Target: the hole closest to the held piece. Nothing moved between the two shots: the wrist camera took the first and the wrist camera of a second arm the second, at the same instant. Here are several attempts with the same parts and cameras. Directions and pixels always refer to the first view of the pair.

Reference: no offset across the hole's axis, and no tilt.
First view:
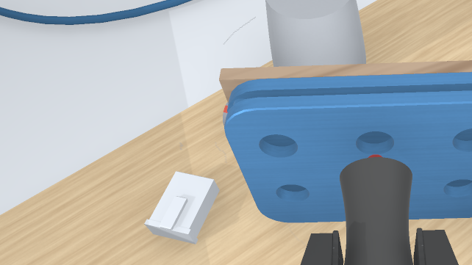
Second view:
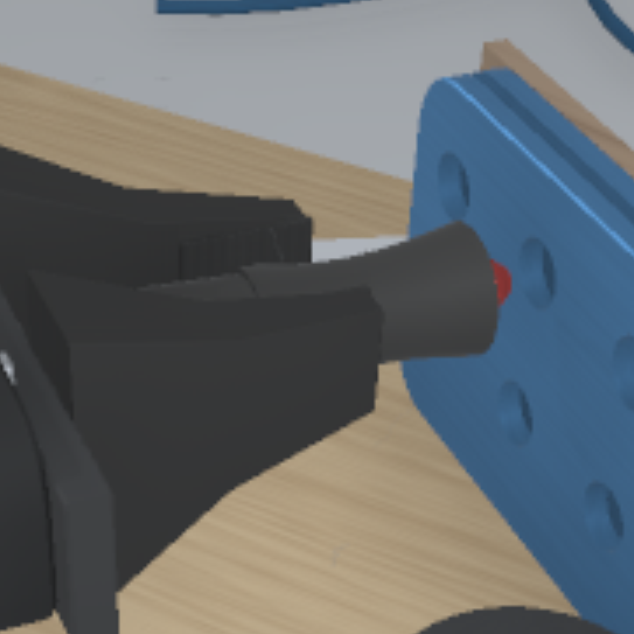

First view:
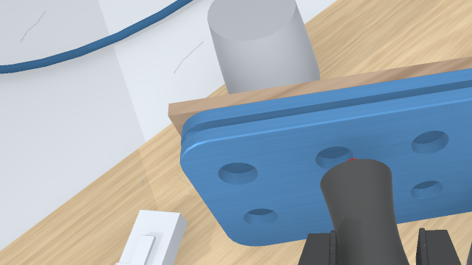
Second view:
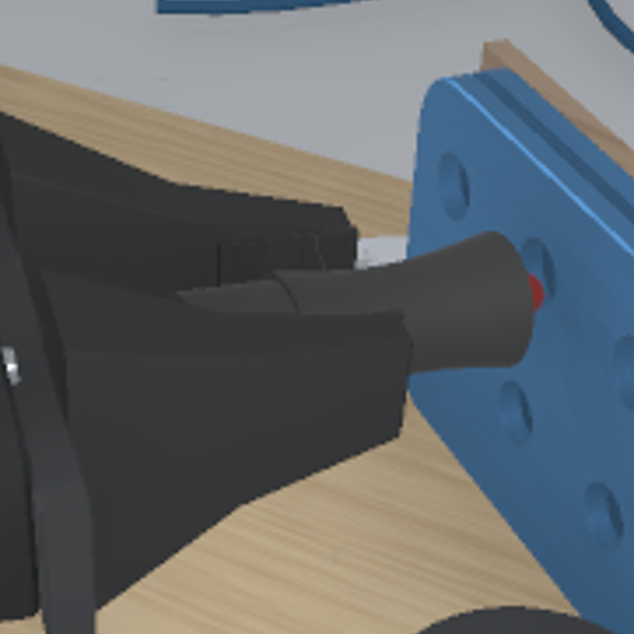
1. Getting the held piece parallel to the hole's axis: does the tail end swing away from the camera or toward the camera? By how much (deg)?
2 degrees away
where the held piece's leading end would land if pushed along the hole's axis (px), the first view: (351, 154)
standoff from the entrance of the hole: 2.8 mm
